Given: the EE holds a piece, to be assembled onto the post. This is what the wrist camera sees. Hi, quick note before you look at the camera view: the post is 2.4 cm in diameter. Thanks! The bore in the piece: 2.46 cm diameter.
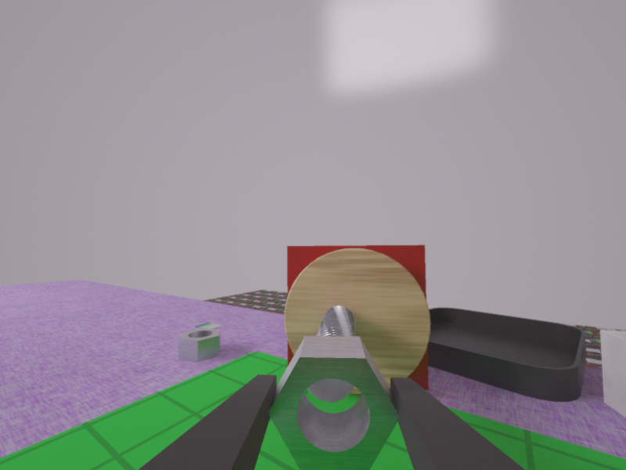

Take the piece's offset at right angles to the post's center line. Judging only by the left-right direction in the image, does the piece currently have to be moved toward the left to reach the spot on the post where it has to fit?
Yes
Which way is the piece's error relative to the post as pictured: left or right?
Right
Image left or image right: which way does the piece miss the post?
Image right
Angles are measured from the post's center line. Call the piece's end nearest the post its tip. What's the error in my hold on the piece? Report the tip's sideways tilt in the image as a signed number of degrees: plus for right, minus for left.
-5°
